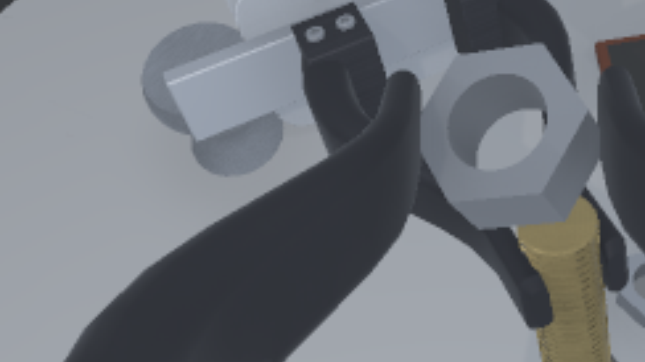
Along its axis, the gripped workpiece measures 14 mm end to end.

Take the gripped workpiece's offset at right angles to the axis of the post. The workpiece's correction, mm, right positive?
4.0 mm

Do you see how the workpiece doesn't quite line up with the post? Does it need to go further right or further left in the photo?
It needs to go further right.

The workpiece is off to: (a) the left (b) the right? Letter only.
a

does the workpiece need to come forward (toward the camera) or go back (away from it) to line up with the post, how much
back, 4.5 mm

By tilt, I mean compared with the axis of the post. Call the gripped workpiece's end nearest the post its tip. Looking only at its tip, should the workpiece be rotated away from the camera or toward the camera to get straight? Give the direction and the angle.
Toward the camera, 16°

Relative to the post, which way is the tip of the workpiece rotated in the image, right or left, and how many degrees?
Right, 13 degrees
